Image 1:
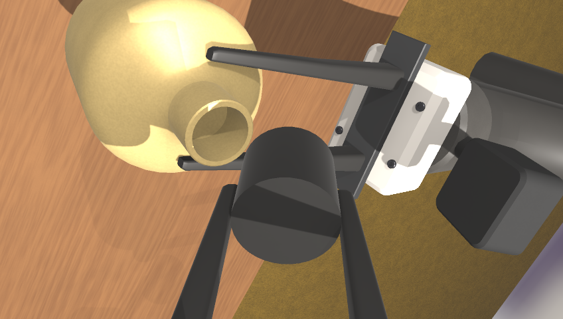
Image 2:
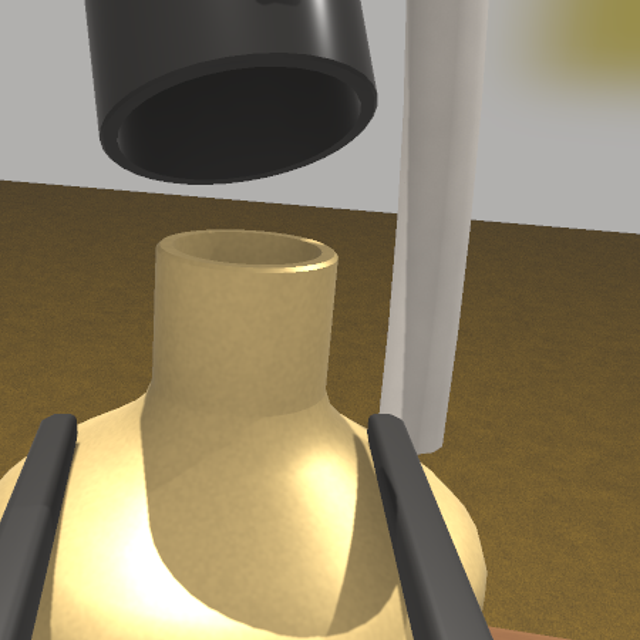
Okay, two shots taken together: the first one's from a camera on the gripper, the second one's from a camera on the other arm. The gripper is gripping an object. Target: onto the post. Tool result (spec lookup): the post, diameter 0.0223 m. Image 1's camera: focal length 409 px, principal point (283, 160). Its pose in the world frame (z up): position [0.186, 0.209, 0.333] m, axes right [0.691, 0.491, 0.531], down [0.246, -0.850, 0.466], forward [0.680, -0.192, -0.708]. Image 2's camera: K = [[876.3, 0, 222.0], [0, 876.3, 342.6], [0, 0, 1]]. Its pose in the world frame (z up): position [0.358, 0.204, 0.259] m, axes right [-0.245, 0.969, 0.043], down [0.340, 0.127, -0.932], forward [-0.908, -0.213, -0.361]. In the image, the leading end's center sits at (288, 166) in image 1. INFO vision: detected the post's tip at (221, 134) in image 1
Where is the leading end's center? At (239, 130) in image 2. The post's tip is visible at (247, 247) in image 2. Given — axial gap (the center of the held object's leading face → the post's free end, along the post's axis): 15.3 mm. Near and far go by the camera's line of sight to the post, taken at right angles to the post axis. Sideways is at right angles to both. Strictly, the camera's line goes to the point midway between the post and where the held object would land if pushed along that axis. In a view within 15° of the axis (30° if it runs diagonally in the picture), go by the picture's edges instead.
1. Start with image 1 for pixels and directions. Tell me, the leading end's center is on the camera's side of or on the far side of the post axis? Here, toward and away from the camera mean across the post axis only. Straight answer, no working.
Far side
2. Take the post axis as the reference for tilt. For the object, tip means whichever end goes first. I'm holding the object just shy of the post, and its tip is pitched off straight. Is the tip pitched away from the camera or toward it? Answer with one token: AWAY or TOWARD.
AWAY
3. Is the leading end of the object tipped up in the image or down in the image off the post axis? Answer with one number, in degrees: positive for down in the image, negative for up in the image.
-25
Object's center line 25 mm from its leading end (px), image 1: (286, 219)
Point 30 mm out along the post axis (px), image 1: (267, 183)
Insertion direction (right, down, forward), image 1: [-0.50, -0.46, 0.74]
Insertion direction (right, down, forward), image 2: [-0.05, 0.95, 0.32]
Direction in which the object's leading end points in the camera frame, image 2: [0.13, 0.97, -0.20]
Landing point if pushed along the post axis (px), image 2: (230, 280)
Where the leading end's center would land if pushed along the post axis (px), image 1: (265, 145)
